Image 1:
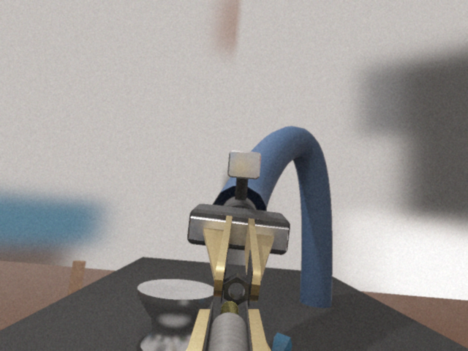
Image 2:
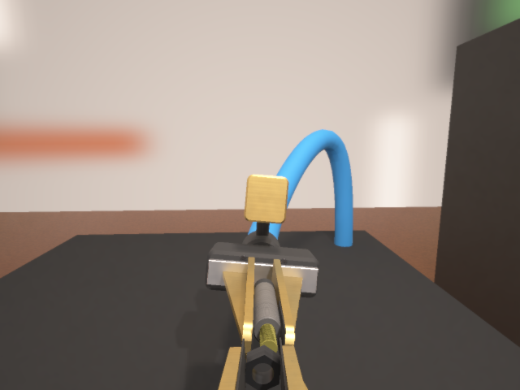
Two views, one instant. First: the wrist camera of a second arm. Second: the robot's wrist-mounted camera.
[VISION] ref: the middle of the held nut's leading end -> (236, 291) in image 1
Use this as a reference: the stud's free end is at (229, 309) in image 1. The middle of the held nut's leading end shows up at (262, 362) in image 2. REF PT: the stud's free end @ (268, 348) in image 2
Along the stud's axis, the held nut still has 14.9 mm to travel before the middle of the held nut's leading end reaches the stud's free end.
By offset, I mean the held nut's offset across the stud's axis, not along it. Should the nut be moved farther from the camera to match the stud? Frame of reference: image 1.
Yes
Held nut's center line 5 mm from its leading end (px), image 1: (236, 288)
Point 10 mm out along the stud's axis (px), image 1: (229, 299)
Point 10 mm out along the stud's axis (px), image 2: (269, 361)
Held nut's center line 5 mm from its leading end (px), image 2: (262, 370)
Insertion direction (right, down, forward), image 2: [-0.01, -0.03, 1.00]
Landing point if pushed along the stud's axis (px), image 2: (261, 343)
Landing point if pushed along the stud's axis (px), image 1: (236, 304)

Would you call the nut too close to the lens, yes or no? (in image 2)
Yes
